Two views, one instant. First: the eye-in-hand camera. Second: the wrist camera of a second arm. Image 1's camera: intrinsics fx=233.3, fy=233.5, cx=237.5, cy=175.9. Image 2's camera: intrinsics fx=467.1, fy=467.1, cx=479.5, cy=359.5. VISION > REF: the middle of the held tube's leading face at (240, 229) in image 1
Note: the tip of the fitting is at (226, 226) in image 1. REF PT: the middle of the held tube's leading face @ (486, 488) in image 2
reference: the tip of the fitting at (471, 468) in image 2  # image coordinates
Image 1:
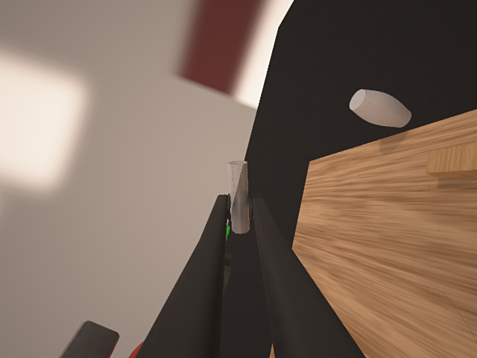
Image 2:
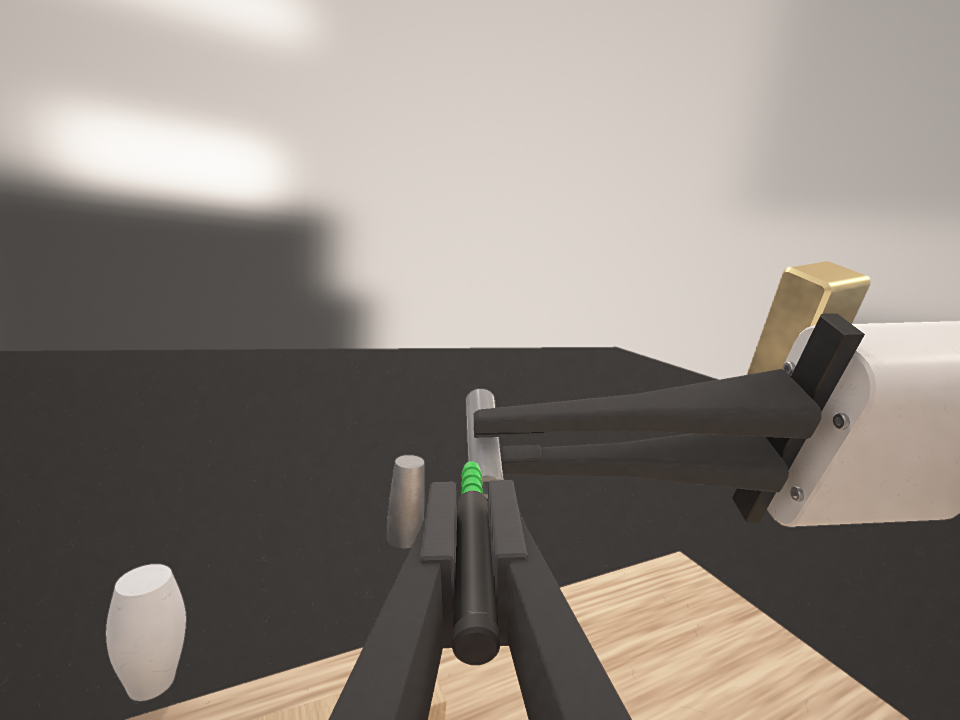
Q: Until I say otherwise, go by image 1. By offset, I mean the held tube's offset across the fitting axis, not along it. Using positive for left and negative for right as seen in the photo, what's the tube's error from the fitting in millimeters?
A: -9.0 mm
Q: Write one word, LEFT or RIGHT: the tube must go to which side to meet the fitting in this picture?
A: LEFT
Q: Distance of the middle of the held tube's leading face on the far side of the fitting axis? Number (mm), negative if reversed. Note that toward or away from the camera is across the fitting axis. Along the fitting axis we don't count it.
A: -3.2
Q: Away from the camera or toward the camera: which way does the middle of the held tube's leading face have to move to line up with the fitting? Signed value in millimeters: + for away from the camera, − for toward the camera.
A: +3.2
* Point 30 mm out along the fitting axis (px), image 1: (240, 182)
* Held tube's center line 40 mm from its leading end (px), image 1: (237, 165)
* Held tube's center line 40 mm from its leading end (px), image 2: (480, 402)
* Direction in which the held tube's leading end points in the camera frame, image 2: [0.05, 0.58, -0.81]
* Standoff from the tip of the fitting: 3.1 mm
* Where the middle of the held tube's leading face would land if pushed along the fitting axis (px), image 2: (487, 493)
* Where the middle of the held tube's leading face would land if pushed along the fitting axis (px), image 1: (239, 234)
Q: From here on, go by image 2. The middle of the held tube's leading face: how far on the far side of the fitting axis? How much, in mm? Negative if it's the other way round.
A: +8.6
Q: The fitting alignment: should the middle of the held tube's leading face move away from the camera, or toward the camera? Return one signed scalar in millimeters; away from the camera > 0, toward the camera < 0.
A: -8.6
